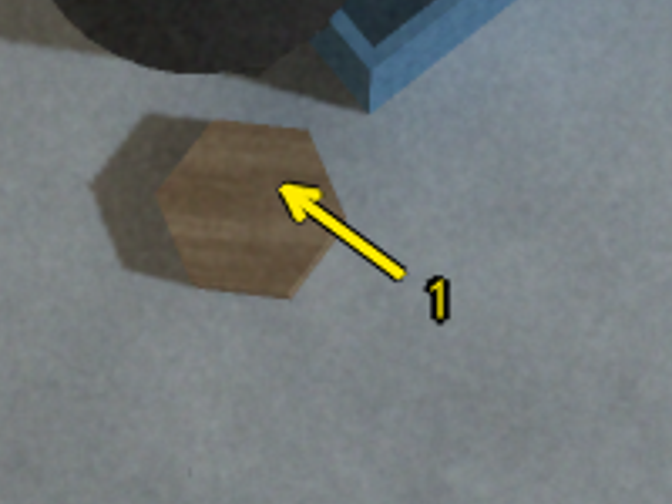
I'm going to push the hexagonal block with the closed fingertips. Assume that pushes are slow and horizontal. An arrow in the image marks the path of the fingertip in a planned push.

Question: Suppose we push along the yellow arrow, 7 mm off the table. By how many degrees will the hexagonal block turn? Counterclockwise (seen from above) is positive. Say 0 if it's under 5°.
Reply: 32
